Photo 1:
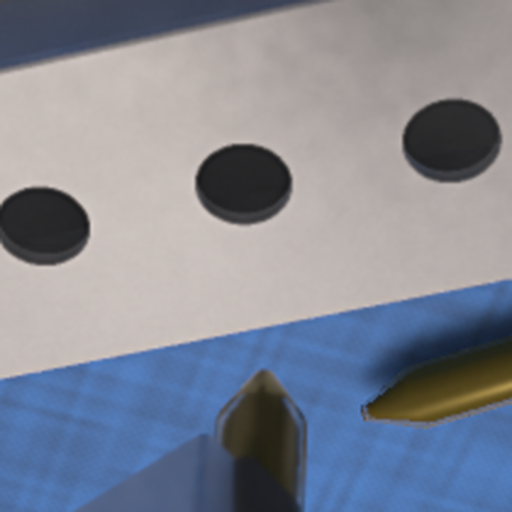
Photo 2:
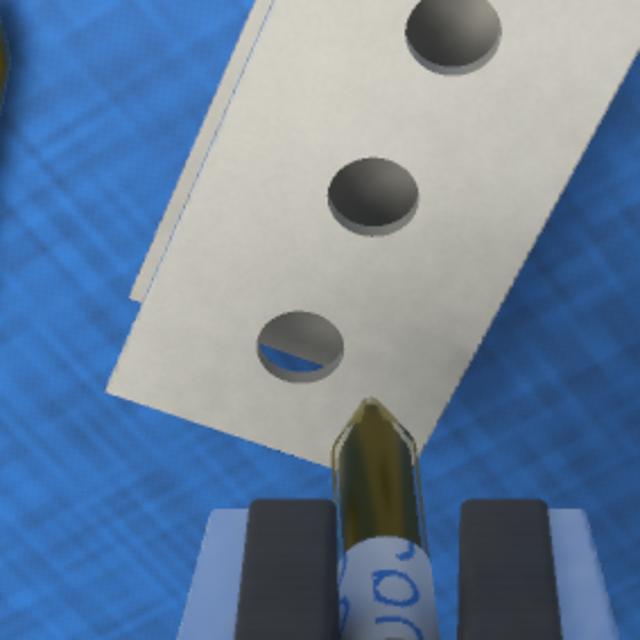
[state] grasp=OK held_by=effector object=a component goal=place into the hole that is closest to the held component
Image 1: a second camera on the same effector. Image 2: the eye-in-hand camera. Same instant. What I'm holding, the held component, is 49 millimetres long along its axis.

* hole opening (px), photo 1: (243, 184)
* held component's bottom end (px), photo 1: (264, 378)
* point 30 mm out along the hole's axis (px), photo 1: (240, 355)
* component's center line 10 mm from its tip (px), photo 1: (260, 446)
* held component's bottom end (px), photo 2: (370, 405)
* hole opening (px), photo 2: (373, 197)
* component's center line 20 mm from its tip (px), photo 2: (381, 543)
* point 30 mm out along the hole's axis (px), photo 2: (369, 346)
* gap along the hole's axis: 35.8 mm
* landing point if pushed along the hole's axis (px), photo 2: (374, 219)
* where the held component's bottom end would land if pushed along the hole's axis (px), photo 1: (265, 169)
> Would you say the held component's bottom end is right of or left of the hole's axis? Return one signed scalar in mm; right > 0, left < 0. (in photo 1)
2.4
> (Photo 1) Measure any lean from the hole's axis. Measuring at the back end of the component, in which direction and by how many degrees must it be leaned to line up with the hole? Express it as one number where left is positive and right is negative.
-2°
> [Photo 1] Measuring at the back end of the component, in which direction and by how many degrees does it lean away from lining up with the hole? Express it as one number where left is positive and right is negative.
+2°
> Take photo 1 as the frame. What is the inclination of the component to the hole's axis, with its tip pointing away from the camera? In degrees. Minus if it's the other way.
3
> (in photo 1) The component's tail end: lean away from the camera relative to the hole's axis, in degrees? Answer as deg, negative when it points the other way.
-3
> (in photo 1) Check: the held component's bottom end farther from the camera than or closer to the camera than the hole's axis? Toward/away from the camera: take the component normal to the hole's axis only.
closer
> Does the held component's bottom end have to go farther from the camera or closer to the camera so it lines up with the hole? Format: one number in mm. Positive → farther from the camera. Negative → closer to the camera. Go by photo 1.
2.1
